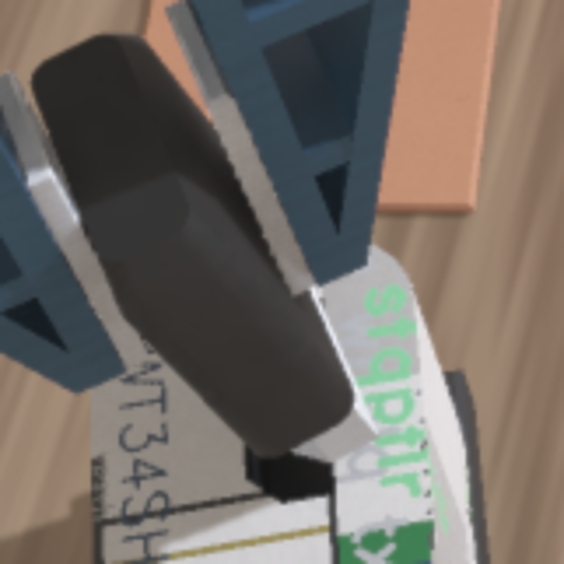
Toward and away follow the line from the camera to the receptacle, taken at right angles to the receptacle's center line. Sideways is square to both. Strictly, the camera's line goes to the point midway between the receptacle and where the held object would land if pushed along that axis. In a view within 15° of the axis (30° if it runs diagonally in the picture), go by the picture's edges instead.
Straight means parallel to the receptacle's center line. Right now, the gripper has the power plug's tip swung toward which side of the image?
Right
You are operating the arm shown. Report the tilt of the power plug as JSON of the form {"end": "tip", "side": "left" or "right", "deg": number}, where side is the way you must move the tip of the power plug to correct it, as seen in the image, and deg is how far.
{"end": "tip", "side": "left", "deg": 8}
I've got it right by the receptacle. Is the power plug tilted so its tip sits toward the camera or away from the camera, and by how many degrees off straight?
Tip away from the camera, 2°
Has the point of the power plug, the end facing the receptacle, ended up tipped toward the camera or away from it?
Away from it
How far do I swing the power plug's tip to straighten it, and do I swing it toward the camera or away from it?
2°, toward the camera
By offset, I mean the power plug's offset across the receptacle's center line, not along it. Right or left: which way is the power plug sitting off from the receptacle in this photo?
right
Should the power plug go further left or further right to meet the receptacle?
left
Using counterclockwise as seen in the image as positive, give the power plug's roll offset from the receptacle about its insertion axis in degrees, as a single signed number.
17
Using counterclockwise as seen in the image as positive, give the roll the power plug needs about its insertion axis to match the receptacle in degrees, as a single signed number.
-17
